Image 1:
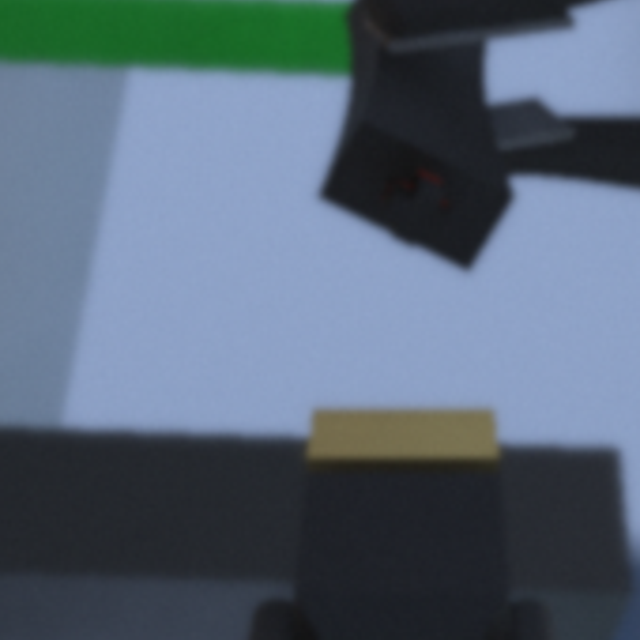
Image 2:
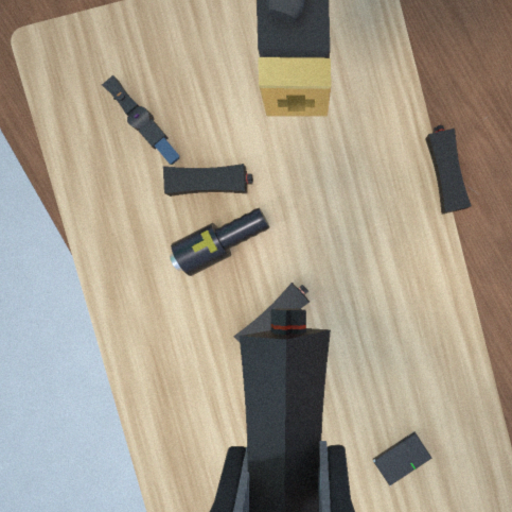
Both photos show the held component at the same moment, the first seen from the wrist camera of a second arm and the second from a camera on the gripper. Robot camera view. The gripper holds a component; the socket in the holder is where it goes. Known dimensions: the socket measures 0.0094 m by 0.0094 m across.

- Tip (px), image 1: (415, 219)
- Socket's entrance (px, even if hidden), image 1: (403, 481)
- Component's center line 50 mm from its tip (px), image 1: (418, 65)
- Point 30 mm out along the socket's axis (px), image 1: (405, 294)
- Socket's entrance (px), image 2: (296, 103)
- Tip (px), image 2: (288, 309)
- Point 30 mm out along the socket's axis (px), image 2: (299, 223)
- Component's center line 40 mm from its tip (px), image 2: (286, 467)
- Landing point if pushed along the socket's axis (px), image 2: (282, 101)
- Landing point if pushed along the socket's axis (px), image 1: (416, 511)
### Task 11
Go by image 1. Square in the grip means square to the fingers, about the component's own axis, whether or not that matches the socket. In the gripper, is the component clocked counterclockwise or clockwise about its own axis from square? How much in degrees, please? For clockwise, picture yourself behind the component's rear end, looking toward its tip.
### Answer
Counterclockwise, 28.4°
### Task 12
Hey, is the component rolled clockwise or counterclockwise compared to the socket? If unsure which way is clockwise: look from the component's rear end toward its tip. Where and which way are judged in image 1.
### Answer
Counterclockwise
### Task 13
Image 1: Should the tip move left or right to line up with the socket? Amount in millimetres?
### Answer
Left, 1.2 mm
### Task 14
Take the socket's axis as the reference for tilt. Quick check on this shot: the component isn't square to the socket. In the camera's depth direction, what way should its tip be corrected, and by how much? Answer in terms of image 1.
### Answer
Away from the camera, 2.4°
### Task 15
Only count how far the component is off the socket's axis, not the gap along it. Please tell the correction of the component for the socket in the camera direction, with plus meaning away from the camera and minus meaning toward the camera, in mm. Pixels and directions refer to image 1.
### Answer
-3.3 mm
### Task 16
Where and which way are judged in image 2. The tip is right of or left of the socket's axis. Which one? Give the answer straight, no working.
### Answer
Left
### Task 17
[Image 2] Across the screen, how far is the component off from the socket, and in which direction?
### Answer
3.4 mm to the left
